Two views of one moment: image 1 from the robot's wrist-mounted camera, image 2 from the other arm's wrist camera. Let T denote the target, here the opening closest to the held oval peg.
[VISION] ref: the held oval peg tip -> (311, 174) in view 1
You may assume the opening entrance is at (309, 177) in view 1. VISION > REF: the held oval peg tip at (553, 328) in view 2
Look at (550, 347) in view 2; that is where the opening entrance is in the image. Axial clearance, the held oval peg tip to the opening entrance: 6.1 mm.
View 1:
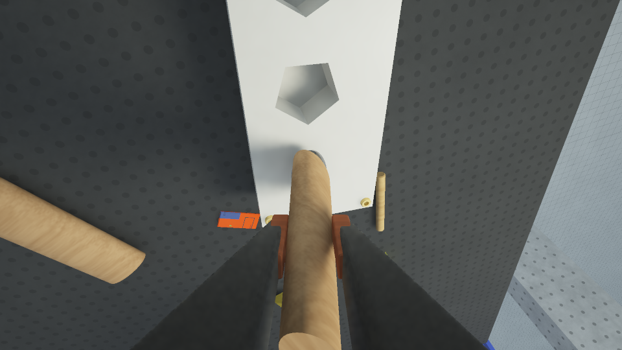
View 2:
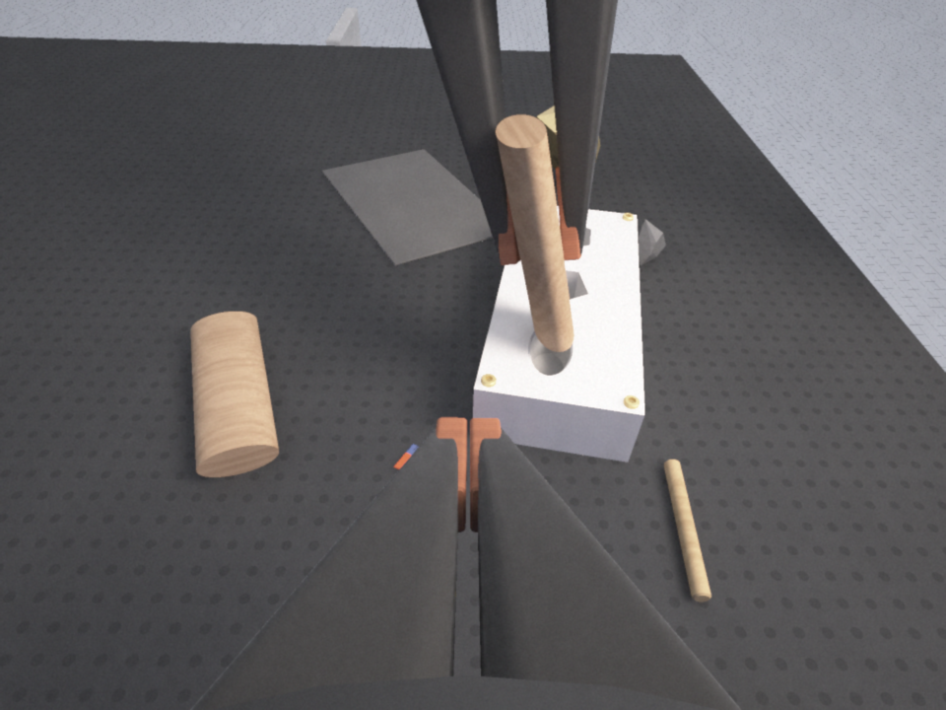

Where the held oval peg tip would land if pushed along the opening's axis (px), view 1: (309, 168)
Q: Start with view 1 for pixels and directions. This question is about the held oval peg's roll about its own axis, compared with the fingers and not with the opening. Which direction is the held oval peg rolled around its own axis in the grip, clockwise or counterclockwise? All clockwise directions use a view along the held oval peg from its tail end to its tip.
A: Counterclockwise
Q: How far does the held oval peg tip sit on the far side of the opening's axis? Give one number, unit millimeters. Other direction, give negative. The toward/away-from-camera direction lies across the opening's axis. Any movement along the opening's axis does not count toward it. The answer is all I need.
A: -6.1
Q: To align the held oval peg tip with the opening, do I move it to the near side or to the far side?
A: Far side
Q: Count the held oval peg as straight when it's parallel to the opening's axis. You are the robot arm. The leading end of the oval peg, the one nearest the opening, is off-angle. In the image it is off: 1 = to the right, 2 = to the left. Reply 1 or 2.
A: 1
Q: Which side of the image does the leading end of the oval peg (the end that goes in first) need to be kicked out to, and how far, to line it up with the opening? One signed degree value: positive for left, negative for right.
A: 14°
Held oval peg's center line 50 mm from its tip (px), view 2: (538, 235)
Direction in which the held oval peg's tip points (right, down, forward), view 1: [0.00, -0.63, 0.78]
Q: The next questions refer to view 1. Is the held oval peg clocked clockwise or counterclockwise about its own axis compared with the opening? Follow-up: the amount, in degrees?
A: Counterclockwise, 19°
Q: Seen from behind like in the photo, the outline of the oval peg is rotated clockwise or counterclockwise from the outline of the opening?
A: counterclockwise
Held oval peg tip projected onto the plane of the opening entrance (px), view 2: (552, 338)
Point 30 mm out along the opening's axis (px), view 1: (323, 213)
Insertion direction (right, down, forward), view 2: [-0.03, 0.72, 0.69]
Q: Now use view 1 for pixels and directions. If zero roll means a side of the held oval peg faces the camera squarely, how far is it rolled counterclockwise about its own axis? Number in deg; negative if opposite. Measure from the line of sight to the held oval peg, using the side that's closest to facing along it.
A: 20
